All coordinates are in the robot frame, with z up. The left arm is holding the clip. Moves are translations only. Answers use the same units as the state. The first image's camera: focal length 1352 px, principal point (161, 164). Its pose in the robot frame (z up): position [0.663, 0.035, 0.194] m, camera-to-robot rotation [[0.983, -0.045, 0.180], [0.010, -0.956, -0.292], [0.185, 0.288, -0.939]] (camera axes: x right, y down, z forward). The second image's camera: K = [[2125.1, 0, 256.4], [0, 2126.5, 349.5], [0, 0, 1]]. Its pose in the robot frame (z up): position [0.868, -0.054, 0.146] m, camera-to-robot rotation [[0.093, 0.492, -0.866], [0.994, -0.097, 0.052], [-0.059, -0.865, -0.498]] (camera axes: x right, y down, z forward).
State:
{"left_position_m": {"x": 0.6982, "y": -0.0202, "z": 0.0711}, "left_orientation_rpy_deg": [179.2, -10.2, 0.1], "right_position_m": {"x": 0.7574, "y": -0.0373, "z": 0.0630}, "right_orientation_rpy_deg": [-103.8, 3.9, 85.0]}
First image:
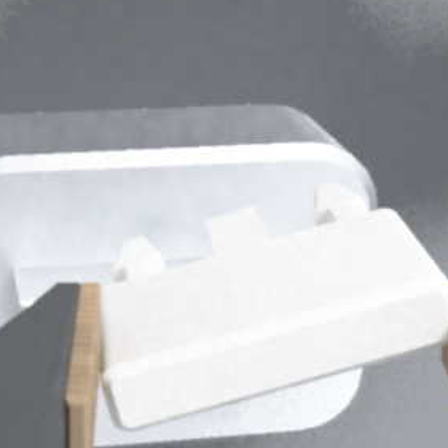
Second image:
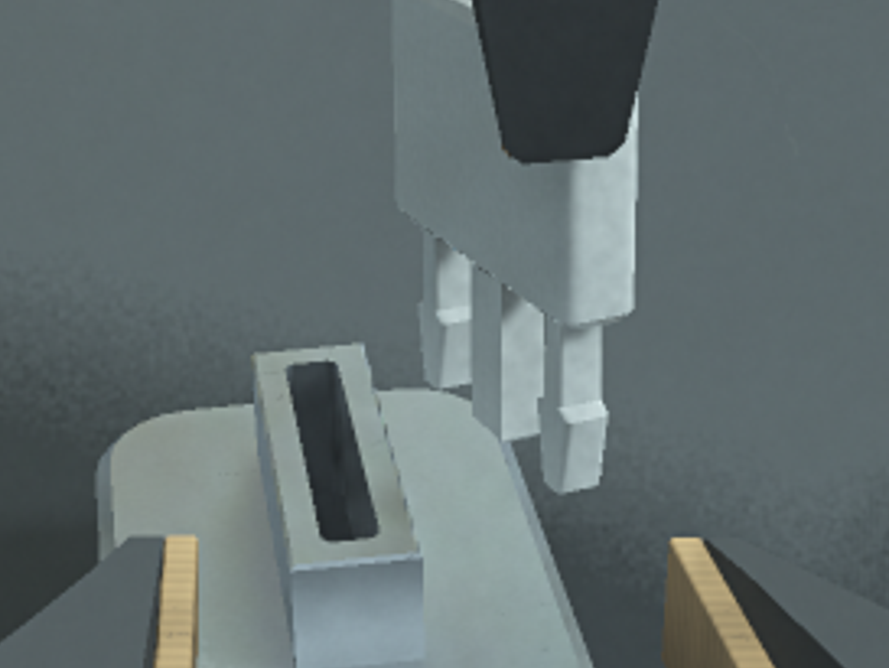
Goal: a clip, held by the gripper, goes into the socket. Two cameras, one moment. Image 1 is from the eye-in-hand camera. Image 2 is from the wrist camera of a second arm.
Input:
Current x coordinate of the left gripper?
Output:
0.6982

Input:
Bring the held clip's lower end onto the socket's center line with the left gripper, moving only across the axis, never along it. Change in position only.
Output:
{"x": -0.0069, "y": -0.0160, "z": 0.0000}

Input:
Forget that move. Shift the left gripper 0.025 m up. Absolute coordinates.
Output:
{"x": 0.6982, "y": -0.0202, "z": 0.0961}
